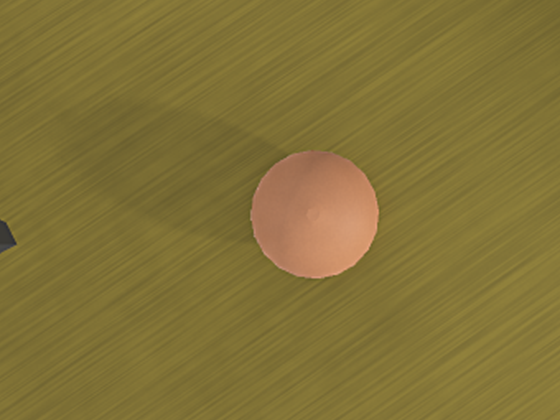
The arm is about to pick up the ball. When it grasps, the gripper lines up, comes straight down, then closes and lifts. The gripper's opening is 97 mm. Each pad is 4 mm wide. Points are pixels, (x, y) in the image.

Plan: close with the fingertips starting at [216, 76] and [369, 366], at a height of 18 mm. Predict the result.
It's held firmly, and lifts cleanly.
